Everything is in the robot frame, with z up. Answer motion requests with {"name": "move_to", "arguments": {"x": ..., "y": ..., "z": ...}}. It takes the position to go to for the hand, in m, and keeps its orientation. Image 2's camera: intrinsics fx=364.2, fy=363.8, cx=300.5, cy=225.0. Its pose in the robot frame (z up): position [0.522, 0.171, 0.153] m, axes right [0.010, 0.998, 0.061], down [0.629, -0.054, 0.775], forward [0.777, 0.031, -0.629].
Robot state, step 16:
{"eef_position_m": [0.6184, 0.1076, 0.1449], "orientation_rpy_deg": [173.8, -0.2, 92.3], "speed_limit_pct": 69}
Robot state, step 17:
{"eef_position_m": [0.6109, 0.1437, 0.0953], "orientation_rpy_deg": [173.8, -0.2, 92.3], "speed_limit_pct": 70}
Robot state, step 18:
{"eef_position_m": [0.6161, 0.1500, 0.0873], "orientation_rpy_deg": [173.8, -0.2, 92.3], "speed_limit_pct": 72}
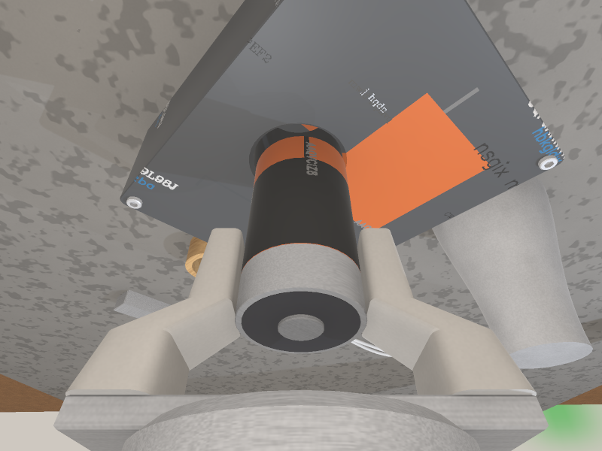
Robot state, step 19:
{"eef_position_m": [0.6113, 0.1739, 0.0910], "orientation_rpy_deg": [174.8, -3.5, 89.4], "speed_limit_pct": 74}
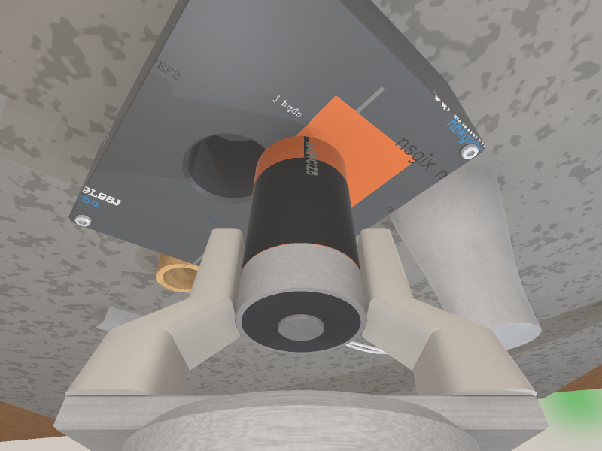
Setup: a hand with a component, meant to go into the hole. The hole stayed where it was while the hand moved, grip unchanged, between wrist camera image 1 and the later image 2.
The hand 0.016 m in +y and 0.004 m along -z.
{"name": "move_to", "arguments": {"x": 0.6113, "y": 0.1899, "z": 0.0870}}
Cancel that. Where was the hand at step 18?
[0.6161, 0.1500, 0.0873]
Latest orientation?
[174.8, -3.5, 89.4]
